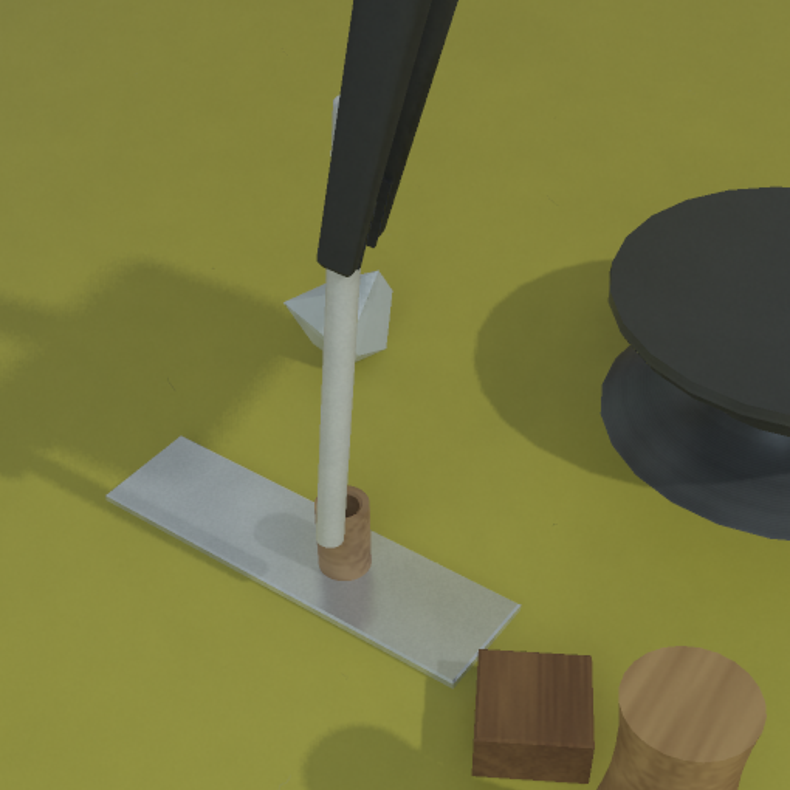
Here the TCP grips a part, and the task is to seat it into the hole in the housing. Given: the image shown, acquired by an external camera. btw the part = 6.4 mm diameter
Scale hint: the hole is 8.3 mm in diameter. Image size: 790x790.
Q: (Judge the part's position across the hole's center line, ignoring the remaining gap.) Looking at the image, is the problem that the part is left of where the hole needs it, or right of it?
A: It's left of it.

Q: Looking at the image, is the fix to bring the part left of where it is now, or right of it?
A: The fix is to bring it right.

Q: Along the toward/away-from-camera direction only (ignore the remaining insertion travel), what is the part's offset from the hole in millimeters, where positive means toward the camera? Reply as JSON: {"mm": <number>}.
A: {"mm": 15}

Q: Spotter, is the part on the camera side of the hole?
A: Yes

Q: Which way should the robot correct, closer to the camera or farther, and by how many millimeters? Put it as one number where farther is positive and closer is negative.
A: +15 mm

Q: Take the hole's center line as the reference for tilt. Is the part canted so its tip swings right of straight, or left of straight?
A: Left

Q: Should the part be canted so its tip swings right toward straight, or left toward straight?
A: Right
